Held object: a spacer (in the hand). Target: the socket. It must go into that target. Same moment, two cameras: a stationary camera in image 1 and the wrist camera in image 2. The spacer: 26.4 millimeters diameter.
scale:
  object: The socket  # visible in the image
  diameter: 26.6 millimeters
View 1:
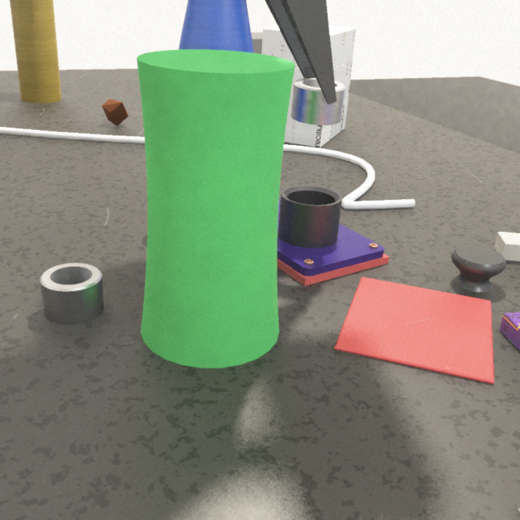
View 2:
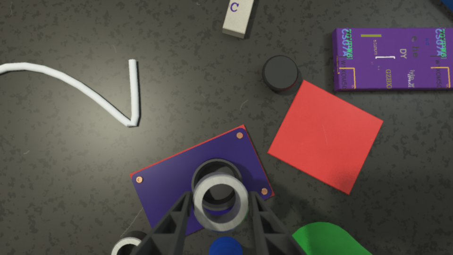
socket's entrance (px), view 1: (311, 195)
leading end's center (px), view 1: (315, 117)
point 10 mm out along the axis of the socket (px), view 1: (313, 177)
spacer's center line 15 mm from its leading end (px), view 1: (319, 88)
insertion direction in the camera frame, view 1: [-0.05, 0.90, 0.43]
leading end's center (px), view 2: (218, 197)
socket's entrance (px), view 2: (217, 184)
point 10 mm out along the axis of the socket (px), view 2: (217, 186)
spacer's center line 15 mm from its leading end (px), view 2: (220, 202)
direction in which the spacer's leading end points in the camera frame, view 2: [-0.10, 0.08, 0.99]
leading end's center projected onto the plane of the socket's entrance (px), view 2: (217, 187)
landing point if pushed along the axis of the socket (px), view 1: (308, 195)

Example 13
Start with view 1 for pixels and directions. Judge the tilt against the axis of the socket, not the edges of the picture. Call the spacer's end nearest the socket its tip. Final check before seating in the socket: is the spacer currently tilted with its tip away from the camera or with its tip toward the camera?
It is tilted with its tip 3° away from the camera.

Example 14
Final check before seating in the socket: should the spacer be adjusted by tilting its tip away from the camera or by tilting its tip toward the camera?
It should be adjusted by tilting its tip 3° toward the camera.
